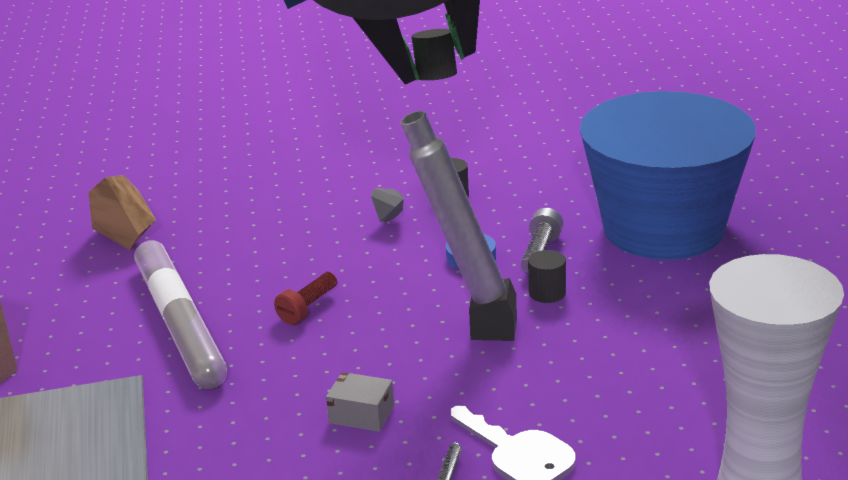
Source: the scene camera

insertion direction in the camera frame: [0.37, 0.82, 0.43]
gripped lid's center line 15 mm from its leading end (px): [432, 39]
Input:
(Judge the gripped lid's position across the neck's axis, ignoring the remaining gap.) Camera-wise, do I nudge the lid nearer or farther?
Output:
nearer
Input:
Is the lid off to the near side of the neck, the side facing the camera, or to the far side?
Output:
far
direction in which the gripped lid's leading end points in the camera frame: [0.13, 0.93, 0.33]
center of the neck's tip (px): [412, 117]
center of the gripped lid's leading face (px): [437, 75]
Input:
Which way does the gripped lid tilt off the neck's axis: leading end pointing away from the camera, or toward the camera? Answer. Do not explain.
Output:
toward
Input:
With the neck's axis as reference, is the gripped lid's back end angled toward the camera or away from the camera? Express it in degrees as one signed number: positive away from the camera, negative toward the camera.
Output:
6
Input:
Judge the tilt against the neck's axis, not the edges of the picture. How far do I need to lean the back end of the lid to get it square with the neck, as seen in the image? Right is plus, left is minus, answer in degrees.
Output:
-15°
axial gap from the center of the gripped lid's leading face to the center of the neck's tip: 5.0 mm
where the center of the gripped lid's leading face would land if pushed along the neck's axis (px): [441, 85]
